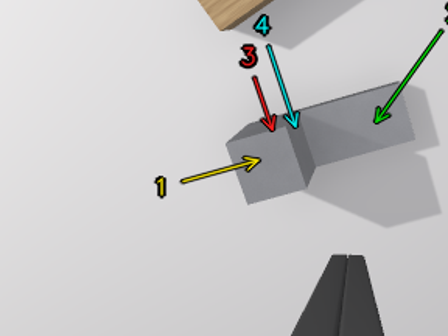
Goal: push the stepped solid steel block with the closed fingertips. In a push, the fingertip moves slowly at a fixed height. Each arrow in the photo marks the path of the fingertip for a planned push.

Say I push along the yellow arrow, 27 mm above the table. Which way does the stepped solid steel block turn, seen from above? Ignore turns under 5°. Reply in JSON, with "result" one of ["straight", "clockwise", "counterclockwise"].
{"result": "straight"}
